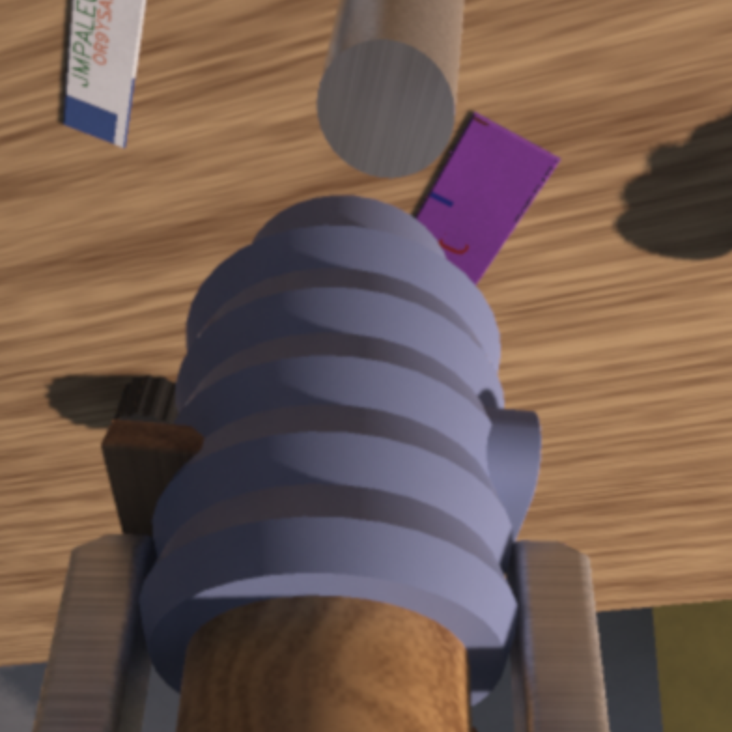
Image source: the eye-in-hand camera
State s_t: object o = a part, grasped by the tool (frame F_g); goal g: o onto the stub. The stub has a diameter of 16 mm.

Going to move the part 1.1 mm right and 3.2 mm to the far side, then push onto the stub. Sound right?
Not yet. That move goes the wrong way. Tilt the part's tail end 4° left and 2° to the near side, pivoting on its leading end. Move the part 1.1 mm right and 3.2 mm to the near side. Then slide it straight on.
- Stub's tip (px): x=385, y=112
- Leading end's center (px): x=348, y=284
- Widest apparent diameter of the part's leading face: 207 px
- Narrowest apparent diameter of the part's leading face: 165 px
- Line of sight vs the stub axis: 29°
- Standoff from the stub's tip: 26.8 mm
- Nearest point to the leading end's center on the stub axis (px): x=363, y=259
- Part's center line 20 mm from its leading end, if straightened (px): x=324, y=426
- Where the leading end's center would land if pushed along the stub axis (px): x=372, y=137
